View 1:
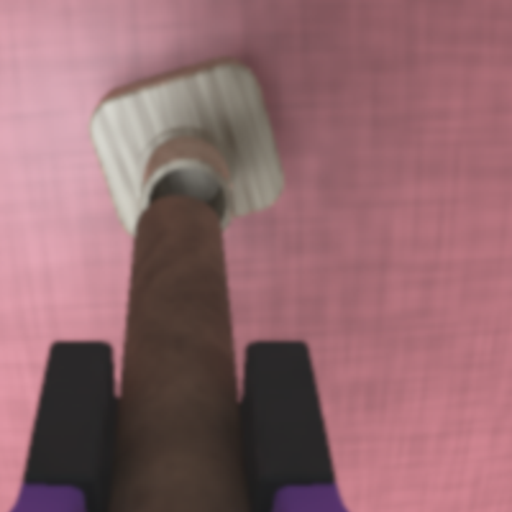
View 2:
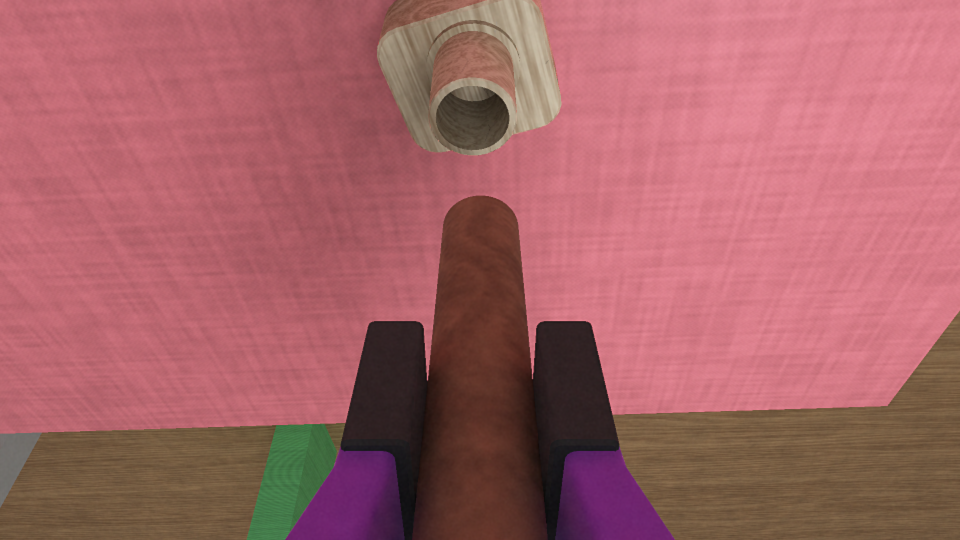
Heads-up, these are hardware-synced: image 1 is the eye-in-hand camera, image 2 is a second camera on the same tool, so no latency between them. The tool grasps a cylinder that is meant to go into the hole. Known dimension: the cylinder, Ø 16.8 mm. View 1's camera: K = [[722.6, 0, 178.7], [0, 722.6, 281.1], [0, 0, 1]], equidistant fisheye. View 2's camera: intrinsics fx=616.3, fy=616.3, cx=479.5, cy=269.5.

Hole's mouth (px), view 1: (187, 205)
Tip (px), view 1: (178, 234)
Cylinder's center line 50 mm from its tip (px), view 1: (178, 423)
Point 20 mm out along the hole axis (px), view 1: (188, 233)
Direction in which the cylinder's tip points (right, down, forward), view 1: [0.00, -0.56, 0.83]
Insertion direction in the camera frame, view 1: [0.00, -0.40, 0.92]
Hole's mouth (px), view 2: (472, 119)
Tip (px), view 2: (480, 228)
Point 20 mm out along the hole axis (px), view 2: (471, 165)
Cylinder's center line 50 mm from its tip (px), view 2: (480, 396)
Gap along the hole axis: 35.8 mm
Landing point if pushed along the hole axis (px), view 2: (480, 138)
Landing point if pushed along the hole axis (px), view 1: (178, 182)

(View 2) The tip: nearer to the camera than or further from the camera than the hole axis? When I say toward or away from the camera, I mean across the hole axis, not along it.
Further

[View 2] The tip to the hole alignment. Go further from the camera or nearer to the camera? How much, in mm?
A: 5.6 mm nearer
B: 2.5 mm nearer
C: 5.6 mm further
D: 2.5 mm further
A

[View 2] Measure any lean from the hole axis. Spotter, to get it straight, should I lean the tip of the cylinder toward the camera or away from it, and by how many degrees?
Toward the camera, 10°

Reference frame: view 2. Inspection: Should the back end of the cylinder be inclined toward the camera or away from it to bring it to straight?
The back end should be inclined 10° away from the camera.

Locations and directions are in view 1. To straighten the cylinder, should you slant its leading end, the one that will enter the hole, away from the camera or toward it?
away

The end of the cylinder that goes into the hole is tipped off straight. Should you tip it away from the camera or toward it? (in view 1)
away
